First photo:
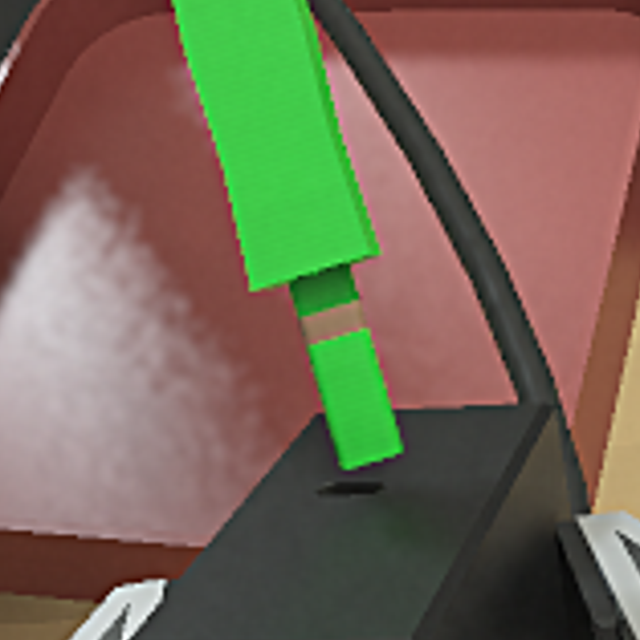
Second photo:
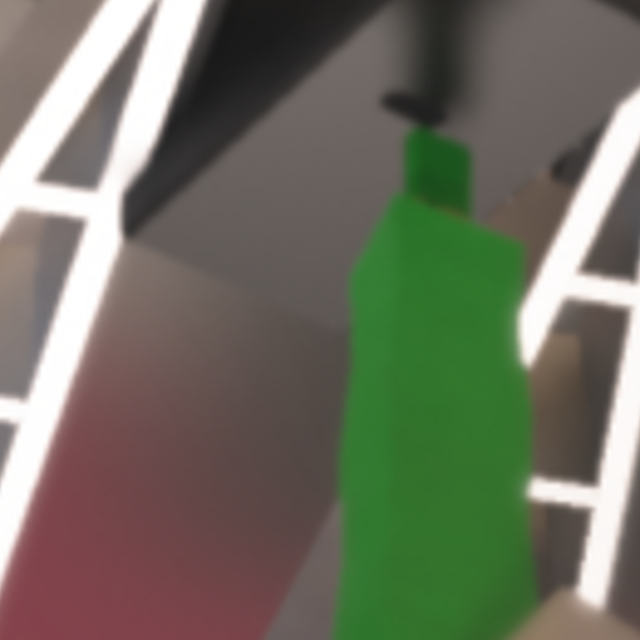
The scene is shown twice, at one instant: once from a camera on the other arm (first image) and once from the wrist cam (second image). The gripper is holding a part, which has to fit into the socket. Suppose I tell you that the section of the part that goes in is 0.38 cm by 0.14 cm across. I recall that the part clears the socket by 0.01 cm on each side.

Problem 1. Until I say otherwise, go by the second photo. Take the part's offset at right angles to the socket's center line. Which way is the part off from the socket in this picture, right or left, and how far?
Right, 1.3 mm

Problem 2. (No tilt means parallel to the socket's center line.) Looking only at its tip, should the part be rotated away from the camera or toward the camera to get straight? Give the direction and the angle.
Toward the camera, 19.5°

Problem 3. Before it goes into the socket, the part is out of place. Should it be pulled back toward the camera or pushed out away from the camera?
Pulled back

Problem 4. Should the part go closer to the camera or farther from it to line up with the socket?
Closer

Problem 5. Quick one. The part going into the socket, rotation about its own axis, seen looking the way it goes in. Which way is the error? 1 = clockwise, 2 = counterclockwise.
2
